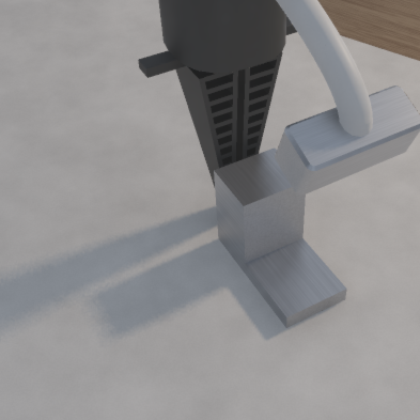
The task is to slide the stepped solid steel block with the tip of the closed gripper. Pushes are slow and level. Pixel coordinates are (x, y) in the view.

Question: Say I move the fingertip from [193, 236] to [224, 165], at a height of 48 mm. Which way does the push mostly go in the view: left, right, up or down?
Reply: up

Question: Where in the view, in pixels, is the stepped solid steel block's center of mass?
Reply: [266, 224]

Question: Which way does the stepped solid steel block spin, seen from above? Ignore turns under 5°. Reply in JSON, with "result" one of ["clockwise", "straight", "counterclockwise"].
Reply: {"result": "clockwise"}
